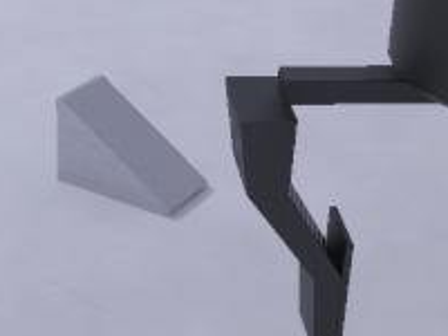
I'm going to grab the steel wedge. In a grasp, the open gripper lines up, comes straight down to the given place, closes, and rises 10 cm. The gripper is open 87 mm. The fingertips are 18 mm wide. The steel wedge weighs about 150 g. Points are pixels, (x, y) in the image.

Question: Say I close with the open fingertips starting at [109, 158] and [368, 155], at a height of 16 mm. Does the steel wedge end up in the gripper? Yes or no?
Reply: No
